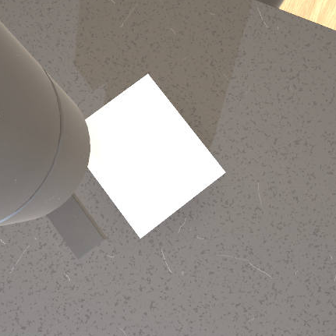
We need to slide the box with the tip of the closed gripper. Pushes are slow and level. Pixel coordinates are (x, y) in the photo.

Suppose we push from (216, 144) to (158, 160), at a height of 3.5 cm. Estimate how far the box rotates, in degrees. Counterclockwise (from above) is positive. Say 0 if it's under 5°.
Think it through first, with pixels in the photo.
In the photo, it goes mostly left.
The center of mass is at (147, 162).
The push's line passes through the center of mass.
Pushing left, through the center of mass, slides it with almost no turn.
Answer: 0
